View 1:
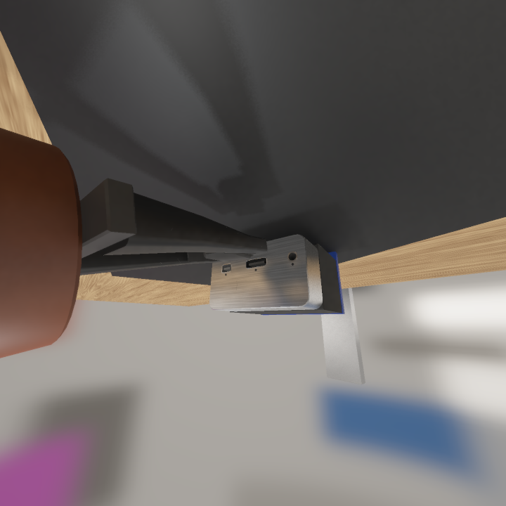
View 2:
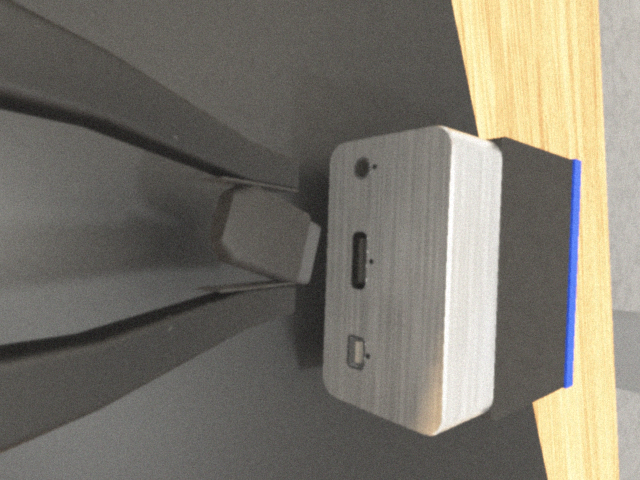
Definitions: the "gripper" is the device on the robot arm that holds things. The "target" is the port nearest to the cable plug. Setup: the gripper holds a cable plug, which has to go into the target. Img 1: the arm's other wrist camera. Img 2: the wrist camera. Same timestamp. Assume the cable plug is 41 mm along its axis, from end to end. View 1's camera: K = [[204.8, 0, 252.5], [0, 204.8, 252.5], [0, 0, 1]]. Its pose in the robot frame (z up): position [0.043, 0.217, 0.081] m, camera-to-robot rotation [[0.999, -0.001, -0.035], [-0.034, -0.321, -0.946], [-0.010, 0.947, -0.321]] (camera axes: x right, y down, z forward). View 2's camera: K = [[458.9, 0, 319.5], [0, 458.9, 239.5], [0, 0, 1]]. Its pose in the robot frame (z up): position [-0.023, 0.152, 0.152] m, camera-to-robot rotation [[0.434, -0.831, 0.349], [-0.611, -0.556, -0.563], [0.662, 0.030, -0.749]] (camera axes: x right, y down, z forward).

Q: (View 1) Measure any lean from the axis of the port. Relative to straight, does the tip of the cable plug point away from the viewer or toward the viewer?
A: away
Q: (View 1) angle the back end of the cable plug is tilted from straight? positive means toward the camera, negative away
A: +20°
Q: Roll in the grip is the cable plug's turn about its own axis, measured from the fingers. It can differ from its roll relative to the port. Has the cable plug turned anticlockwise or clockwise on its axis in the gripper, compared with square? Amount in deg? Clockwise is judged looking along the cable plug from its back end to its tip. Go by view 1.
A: 2° clockwise
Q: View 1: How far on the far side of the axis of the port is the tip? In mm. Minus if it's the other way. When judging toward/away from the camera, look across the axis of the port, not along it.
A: -2
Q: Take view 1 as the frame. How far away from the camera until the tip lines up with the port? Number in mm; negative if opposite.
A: 2
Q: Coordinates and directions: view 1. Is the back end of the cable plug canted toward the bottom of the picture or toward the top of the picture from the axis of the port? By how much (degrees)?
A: 3° down
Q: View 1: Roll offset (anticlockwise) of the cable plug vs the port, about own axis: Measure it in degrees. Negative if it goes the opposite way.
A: 1
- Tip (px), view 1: (240, 255)
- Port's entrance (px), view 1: (255, 263)
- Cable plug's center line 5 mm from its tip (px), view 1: (238, 254)
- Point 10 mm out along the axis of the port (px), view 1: (249, 260)
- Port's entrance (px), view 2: (359, 260)
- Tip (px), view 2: (308, 254)
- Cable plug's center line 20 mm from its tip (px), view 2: (271, 237)
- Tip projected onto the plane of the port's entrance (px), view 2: (359, 254)
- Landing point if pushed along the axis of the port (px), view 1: (258, 262)
